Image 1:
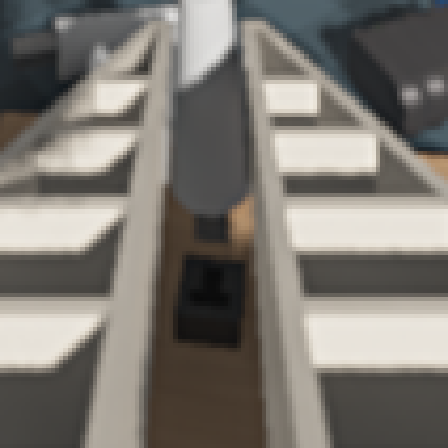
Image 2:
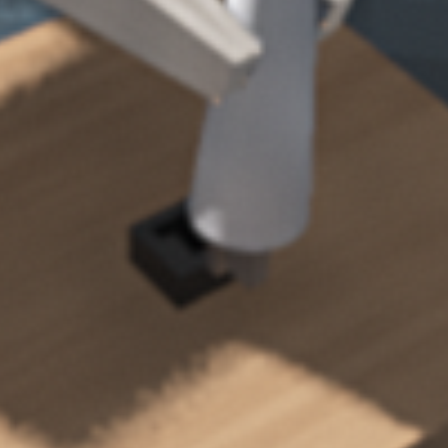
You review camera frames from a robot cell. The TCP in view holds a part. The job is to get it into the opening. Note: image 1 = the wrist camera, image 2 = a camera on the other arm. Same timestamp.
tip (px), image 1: (214, 227)
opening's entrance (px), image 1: (211, 286)
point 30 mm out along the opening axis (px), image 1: (211, 149)
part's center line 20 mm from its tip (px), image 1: (210, 140)
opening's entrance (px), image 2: (188, 233)
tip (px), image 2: (242, 271)
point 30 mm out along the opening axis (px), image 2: (194, 56)
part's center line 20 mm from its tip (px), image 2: (255, 154)
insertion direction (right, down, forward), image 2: [0.00, 0.65, 0.76]
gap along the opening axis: 0.1 cm
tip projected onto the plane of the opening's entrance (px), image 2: (241, 278)
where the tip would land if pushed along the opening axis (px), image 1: (214, 233)
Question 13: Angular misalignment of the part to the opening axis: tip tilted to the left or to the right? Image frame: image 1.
right
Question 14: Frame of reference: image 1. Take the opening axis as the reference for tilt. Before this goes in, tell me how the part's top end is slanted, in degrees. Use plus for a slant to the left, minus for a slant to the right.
+2.2°
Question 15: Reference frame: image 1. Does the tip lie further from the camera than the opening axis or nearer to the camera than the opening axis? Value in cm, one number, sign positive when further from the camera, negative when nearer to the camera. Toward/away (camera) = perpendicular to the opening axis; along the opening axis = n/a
+1.0
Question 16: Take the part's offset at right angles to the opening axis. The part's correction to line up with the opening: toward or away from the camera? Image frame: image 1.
Toward
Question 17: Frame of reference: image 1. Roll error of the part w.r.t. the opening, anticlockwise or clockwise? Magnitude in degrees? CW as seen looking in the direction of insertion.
1.5° anticlockwise
